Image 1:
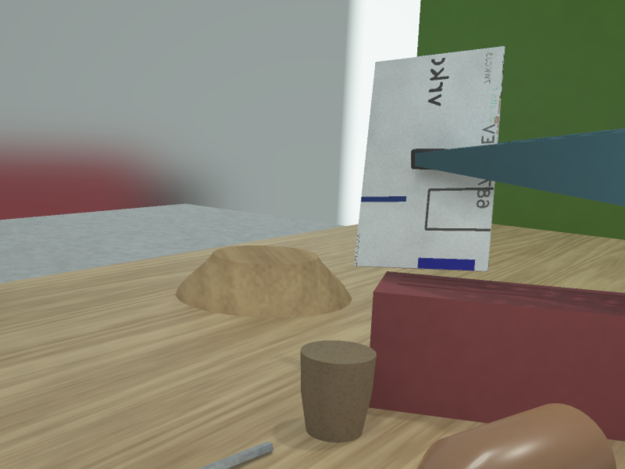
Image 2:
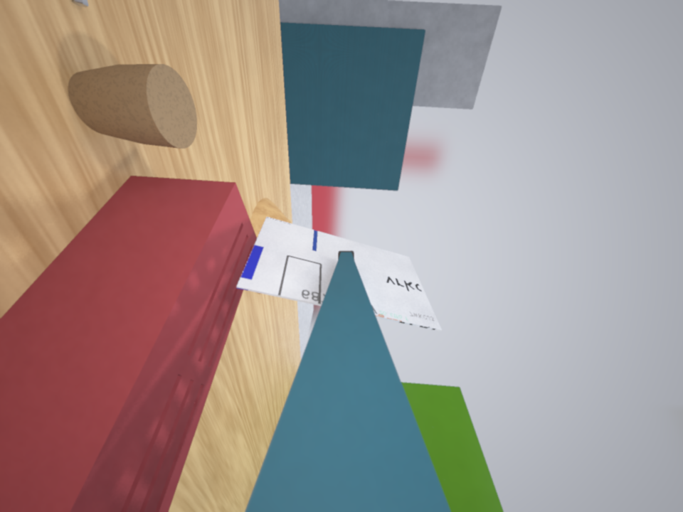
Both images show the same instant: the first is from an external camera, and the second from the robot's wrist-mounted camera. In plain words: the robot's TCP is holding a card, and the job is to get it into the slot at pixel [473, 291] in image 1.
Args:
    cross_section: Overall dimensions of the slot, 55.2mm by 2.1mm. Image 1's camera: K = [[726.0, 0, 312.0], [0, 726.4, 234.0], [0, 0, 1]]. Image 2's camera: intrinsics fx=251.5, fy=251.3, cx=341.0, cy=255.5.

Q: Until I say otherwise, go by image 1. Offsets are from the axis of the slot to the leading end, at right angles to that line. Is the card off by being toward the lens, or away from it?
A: Away from the lens, 7.1 mm.
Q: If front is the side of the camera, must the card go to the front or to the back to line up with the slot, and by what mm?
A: To the front, 7.1 mm.
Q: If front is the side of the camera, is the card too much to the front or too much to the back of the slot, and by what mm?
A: Too much to the back, 7.1 mm.
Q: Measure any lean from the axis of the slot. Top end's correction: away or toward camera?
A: toward
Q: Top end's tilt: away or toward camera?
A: away
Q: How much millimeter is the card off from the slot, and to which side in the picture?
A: 21.0 mm to the left
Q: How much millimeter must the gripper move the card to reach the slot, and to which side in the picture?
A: 21.0 mm to the right
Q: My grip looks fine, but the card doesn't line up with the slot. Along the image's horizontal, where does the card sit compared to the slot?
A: To the left of it.
